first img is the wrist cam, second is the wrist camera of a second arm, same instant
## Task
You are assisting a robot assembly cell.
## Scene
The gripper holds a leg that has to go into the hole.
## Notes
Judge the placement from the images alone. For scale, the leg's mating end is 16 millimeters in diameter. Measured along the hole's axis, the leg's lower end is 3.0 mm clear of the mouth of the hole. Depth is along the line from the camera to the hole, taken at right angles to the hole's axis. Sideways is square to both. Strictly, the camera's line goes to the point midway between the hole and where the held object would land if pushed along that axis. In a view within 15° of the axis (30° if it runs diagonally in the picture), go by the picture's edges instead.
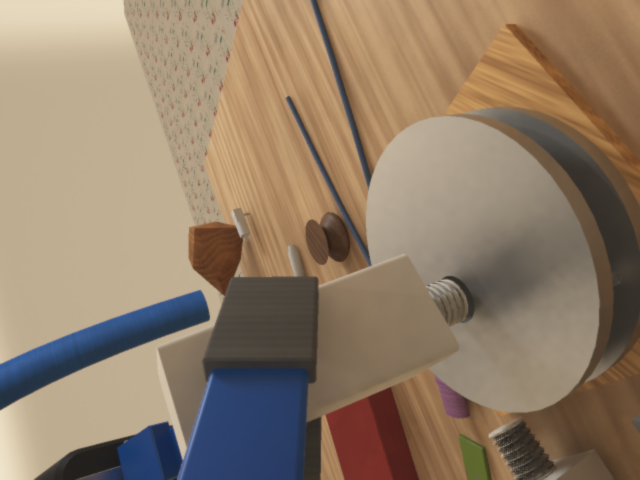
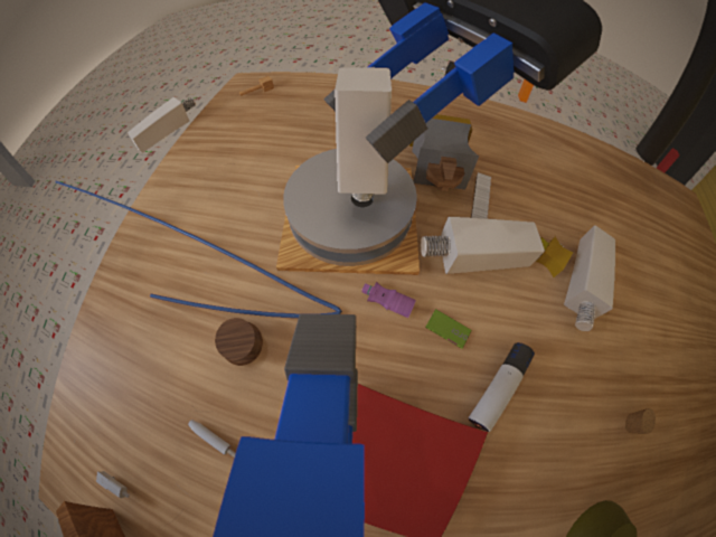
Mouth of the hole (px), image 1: (455, 299)
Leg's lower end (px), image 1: (452, 300)
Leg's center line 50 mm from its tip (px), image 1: (329, 349)
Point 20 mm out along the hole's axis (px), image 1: (411, 317)
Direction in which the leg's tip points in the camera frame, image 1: [0.87, -0.23, 0.44]
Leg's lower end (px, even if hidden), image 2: (362, 194)
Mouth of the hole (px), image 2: (362, 198)
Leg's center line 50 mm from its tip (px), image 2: (363, 142)
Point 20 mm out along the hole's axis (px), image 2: (362, 180)
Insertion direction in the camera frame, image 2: [0.00, 0.44, 0.90]
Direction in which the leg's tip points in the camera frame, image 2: [0.01, 0.46, 0.89]
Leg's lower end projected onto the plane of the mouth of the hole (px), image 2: (362, 196)
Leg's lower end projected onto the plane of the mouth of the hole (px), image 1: (458, 297)
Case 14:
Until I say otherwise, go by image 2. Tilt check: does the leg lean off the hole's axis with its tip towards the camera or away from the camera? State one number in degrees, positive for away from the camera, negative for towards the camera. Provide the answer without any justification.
-1
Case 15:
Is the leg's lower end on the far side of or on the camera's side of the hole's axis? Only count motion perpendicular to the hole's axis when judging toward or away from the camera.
Far side
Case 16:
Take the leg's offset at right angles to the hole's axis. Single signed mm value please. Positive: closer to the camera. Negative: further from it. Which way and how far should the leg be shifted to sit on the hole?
1.9
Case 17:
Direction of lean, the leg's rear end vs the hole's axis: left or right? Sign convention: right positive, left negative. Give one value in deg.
0
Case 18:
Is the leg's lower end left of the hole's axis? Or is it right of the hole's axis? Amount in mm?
Right, 0.2 mm
